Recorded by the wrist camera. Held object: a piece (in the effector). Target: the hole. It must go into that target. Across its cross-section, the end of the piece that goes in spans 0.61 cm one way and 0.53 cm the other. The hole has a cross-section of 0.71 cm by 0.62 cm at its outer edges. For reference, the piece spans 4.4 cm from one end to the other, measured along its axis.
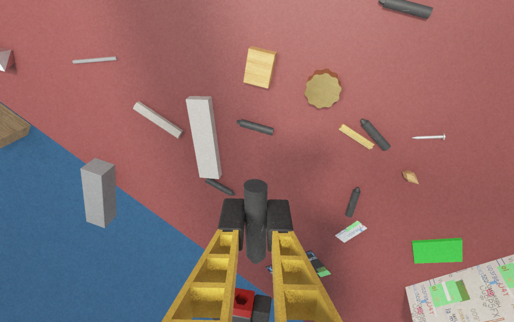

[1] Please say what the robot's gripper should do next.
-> Swing the piece's tail end 4° to the right, pivoting on its leading end. Roll it 15° anticlockwise, as seen from its tail end. Move the piece 5.4 mm to the left and 1.1 mm nearer to the camera. Then push it straight in.
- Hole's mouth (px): (241, 298)
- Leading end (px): (256, 261)
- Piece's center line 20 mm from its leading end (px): (255, 230)
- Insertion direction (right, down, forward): [-0.06, 0.84, 0.55]
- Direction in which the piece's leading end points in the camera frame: [0.00, 0.83, 0.56]
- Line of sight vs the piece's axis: 38°
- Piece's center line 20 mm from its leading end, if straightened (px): (259, 230)
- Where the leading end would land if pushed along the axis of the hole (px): (252, 297)
